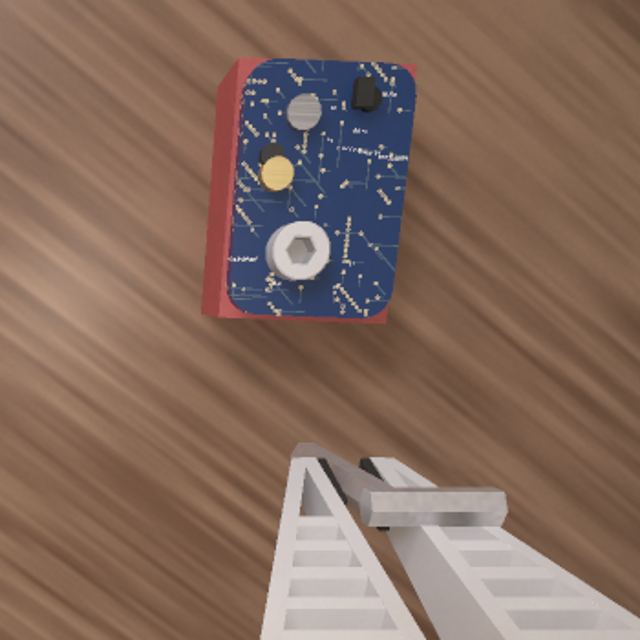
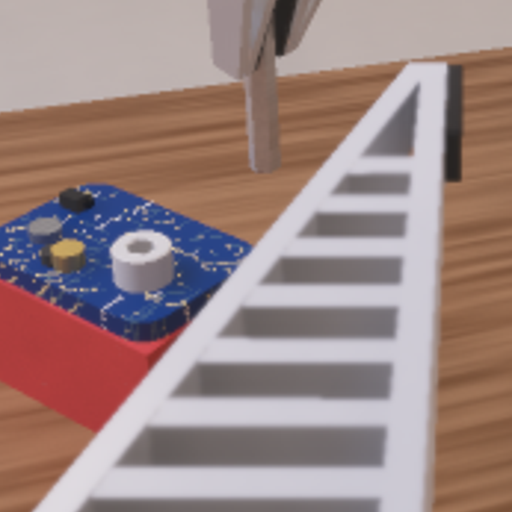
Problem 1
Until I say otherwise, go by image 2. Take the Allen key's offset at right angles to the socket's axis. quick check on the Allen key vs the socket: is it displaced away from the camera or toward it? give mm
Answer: toward the camera, 32.5 mm

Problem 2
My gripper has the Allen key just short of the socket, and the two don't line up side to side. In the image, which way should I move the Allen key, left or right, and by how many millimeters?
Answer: Left, 26.2 mm

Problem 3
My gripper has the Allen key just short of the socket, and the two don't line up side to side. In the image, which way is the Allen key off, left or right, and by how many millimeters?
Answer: Right, 26.2 mm
